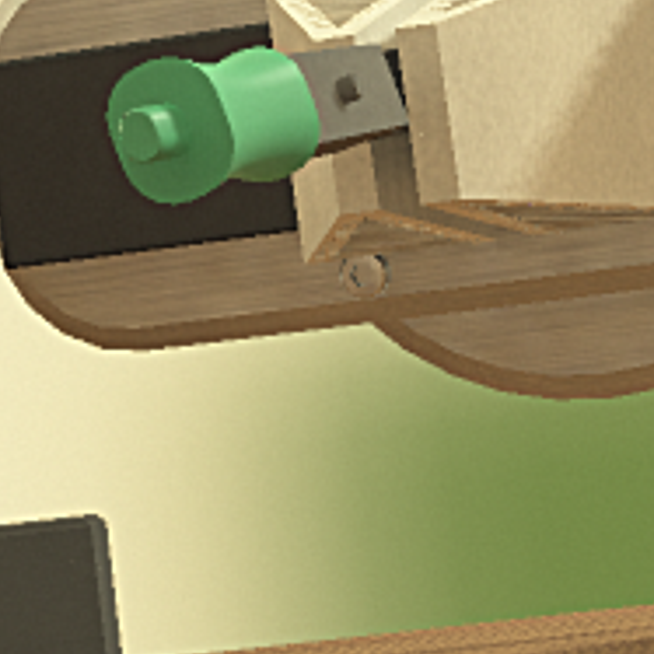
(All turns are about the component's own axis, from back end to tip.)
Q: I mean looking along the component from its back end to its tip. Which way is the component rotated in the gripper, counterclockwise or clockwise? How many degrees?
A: 14 degrees clockwise

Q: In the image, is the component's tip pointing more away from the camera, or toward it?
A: toward

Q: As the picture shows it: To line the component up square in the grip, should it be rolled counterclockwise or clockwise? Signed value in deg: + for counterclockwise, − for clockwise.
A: -14

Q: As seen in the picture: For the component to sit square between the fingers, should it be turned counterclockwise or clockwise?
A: clockwise
